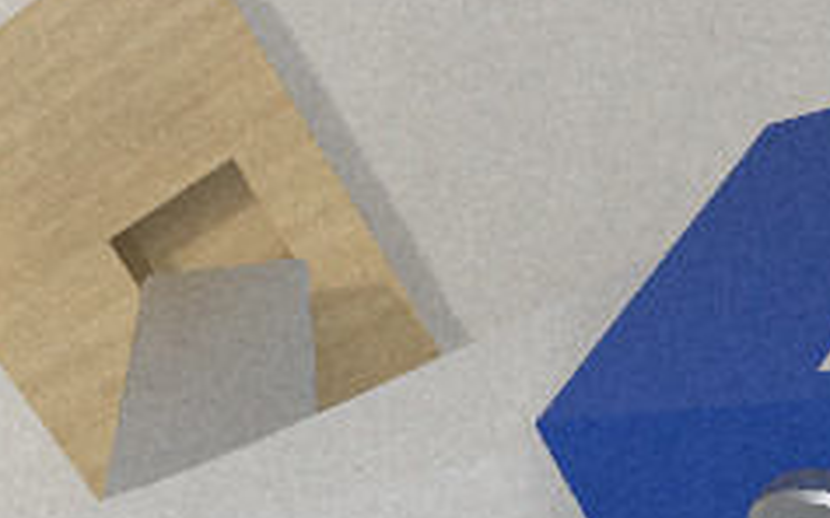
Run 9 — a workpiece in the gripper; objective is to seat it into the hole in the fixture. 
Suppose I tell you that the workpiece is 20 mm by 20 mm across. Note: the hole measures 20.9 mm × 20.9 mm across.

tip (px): (230,340)
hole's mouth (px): (207,259)
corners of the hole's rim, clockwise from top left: (107,240), (232,157), (307,279), (183,354)
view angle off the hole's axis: 15°
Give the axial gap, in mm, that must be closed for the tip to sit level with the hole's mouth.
Can't tell exactly when looking along the axis: probably 16 to 35 mm. A side view would settle it.
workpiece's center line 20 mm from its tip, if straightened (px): (237,396)
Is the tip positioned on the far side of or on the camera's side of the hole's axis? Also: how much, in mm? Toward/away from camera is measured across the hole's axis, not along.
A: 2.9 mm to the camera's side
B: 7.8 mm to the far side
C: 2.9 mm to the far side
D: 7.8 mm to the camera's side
C
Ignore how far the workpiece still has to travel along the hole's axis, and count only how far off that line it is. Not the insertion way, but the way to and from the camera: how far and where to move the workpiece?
2.9 mm closer to the camera
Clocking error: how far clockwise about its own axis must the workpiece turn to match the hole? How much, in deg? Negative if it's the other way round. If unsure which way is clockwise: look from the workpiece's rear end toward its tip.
-26
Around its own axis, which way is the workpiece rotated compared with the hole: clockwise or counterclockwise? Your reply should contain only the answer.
clockwise
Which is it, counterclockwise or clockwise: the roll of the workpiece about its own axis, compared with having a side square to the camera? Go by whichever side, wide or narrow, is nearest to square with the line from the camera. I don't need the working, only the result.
counterclockwise
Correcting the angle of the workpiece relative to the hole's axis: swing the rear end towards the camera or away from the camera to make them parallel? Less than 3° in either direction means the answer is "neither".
towards
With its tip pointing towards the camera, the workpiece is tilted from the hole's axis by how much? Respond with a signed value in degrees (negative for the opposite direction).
8
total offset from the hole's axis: 3.5 mm
